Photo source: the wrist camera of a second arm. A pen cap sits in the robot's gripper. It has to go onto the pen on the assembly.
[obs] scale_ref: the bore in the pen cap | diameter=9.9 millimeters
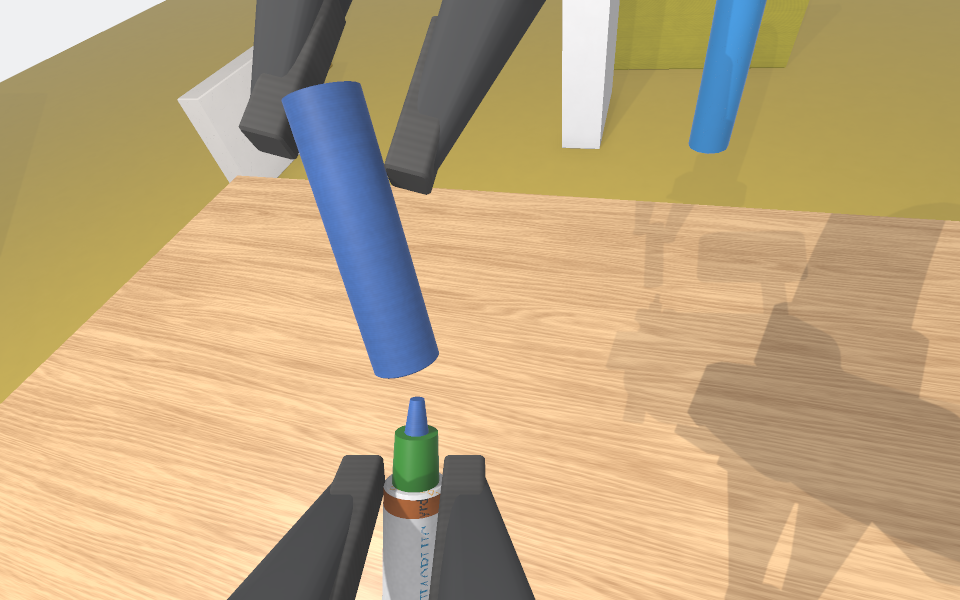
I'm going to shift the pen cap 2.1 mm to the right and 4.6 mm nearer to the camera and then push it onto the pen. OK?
No. Tilt the pen cap's back end 17 degrees to the right and 8 degrees further from the camera, pivoting on its leading end. Then make that move, and slide it straight on.
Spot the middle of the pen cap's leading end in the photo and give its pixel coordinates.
(407, 362)
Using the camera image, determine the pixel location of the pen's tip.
(417, 398)
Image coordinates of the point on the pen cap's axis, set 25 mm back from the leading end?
(369, 242)
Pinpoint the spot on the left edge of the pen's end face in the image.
(409, 399)
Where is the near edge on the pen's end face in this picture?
(417, 401)
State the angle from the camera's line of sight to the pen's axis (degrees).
72 degrees
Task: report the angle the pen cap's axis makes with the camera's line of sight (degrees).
69 degrees
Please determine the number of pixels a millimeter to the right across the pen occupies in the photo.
5.3
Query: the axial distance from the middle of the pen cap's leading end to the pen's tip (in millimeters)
5.9 mm
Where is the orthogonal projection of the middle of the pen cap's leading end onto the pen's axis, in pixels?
(417, 368)
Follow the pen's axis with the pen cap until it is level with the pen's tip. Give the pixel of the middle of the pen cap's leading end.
(406, 391)
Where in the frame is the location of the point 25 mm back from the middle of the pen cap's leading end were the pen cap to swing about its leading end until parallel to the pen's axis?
(409, 236)
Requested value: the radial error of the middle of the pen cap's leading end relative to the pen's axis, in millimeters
5.0 mm
